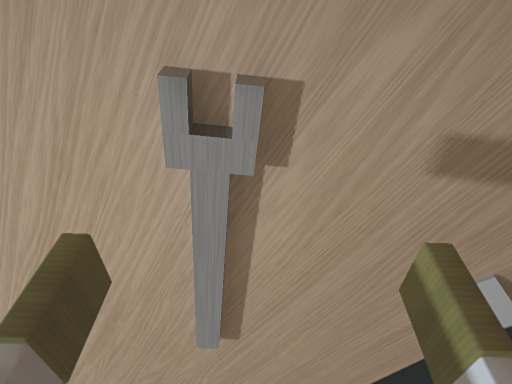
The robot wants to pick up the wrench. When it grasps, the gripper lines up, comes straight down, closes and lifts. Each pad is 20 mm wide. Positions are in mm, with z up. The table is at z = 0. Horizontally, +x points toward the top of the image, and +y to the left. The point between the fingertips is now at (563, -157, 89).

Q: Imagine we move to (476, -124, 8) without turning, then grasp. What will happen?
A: It's held firmly, and lifts cleanly.
